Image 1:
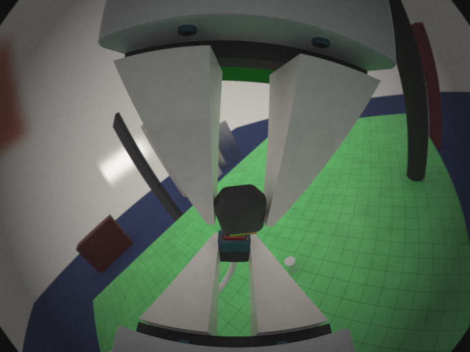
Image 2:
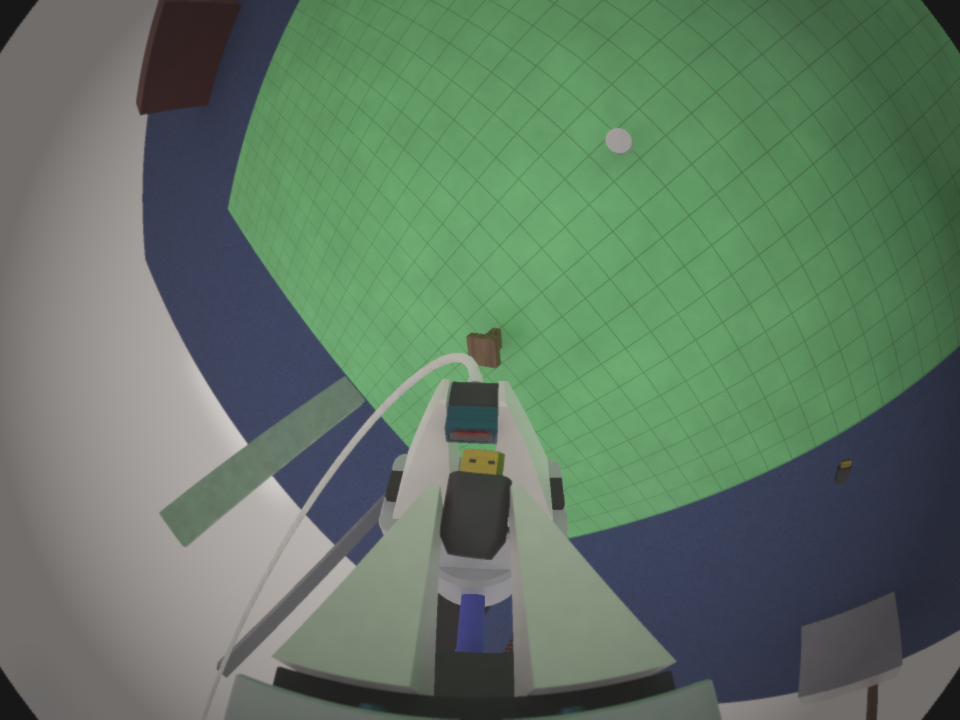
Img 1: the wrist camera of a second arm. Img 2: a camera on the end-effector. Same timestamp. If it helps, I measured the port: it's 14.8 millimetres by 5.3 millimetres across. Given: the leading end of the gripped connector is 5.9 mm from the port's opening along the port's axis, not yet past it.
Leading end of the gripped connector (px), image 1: [243, 231]
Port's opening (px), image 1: [234, 236]
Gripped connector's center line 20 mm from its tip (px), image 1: [241, 213]
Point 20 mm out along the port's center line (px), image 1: [233, 211]
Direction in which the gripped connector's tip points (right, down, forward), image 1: [0.09, 0.66, 0.75]
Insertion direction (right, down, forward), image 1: [0.00, 0.83, 0.55]
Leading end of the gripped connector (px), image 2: [484, 452]
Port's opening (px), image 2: [471, 435]
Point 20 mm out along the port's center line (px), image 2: [466, 485]
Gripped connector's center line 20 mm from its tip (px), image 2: [476, 510]
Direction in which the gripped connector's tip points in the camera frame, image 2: [0.13, -0.80, 0.59]
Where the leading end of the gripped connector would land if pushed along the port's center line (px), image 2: [484, 438]
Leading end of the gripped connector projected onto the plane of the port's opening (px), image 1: [242, 238]

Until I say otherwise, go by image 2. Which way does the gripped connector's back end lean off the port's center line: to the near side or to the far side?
Far side

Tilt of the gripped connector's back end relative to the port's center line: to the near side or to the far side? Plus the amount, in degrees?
15.2° to the far side

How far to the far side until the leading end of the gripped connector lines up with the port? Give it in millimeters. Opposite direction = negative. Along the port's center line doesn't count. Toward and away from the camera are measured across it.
-1.0

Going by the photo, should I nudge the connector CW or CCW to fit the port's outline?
Nudge it 3.5° CW.

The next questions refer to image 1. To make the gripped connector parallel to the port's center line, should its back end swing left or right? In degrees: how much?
4.2° right

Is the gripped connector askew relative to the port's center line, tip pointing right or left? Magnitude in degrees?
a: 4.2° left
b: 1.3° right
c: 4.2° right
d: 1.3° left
c

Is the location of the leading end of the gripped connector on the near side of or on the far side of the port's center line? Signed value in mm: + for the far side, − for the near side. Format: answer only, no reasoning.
-1.1

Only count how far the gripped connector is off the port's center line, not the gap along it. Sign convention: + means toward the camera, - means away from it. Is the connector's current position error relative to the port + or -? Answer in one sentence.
The error is +.
